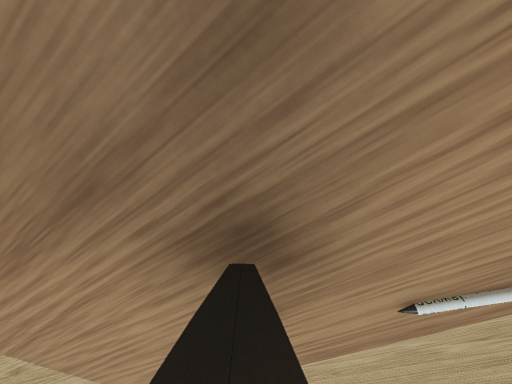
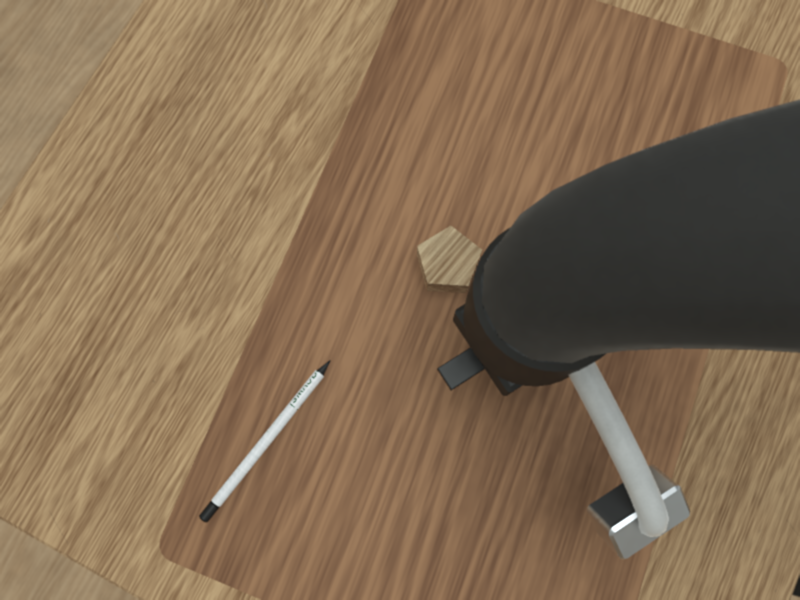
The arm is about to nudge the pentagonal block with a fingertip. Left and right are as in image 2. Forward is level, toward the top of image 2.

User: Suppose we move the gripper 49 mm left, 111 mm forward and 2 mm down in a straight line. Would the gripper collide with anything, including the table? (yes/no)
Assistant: yes
